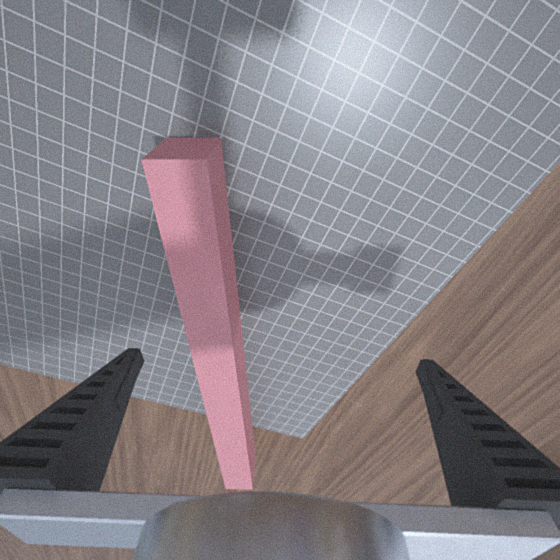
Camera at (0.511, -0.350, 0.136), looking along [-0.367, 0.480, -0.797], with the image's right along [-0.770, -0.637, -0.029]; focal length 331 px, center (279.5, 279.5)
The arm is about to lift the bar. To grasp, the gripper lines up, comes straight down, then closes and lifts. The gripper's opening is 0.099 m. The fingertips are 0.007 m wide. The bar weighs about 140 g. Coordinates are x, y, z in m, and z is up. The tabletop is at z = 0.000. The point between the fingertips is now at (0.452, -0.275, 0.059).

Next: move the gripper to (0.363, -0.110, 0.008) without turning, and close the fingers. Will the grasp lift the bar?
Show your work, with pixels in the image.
Open fingertips: (178, 452) and (298, 457)
Their height above the table: 0.008 m
Way in: clear.
The fingers overlap it by 0.020 m from their tips.
Width at the pads: 0.021 m
Once gripped, the pads press on it head-on.
Weight: about 140 g
Center of mass: (224, 373), 0.115 m horizontally from the middle of where it's gripped
The pads can hold that.
Answer: Yes.
